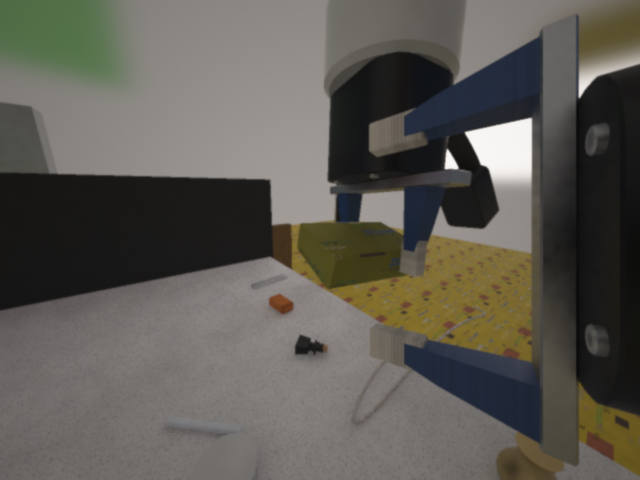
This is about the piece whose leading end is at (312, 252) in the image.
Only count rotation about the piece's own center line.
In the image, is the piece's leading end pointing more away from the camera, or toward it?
toward
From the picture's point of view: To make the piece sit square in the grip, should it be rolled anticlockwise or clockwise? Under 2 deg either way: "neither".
anticlockwise
